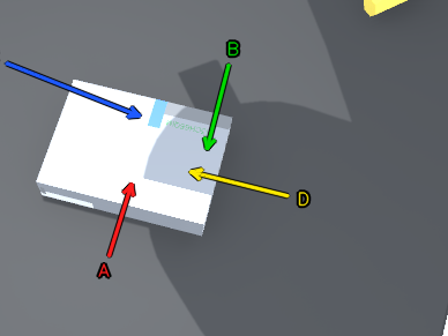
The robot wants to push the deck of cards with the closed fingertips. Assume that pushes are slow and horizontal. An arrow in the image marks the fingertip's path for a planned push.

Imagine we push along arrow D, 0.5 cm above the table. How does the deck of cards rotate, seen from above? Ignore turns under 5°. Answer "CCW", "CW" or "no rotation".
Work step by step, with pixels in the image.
The push goes from (287, 195) to (191, 172).
In the image, it goes mostly left.
The center of mass is at (136, 156).
The push's line passes through the center of mass.
Pushing left, through the center of mass, slides it with almost no turn.
Answer: no rotation
